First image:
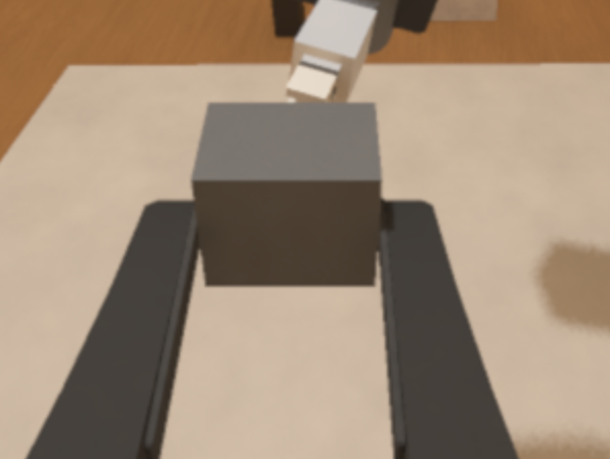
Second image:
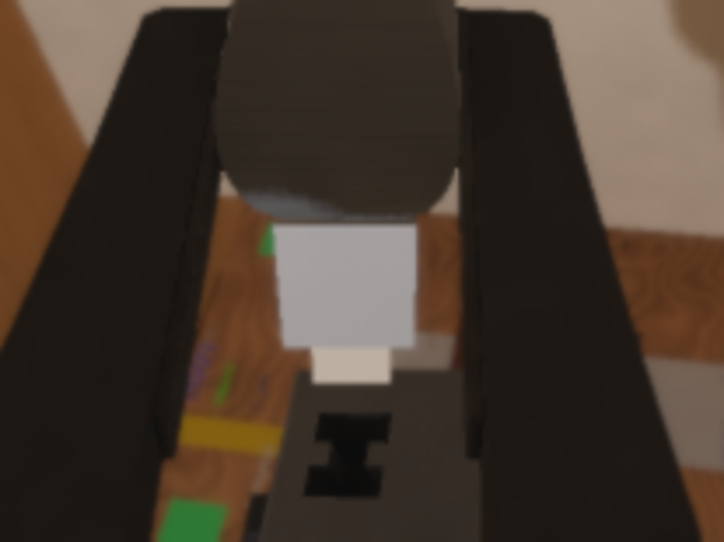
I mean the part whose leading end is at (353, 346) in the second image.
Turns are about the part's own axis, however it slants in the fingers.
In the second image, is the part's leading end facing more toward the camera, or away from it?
Away
